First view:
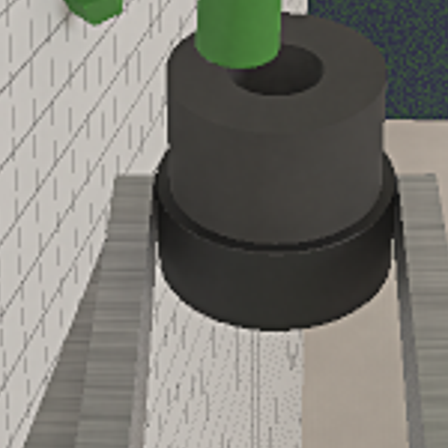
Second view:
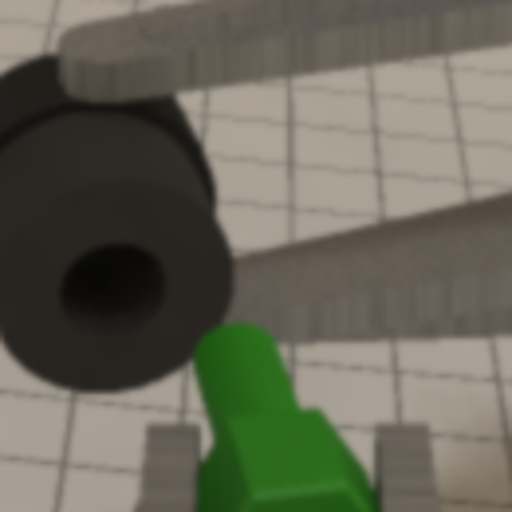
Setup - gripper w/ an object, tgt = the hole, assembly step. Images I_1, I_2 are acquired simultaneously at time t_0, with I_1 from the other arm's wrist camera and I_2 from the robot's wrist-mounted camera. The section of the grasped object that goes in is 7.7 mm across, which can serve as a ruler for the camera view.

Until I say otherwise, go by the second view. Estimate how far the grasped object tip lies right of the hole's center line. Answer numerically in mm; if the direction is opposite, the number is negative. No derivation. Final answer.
7.7
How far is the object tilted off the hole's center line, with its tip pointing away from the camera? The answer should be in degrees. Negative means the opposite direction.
5
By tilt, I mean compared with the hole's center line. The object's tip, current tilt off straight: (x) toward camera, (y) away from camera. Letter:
y
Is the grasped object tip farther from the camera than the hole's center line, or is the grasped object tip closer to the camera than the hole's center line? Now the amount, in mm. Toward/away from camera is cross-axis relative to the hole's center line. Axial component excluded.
Farther, 6.0 mm
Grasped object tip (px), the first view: (236, 50)
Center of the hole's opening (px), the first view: (276, 69)
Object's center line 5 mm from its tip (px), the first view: (239, 2)
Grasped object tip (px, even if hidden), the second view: (235, 358)
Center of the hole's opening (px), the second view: (113, 290)
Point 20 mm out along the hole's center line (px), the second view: (158, 416)
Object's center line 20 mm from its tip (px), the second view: (276, 481)
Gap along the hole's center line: 7.9 mm
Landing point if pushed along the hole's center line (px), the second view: (215, 311)
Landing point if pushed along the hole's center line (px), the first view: (237, 121)
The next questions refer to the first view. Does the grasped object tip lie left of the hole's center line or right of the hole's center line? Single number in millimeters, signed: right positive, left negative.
-3.7
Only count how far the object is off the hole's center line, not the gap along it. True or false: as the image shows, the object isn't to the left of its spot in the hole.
False
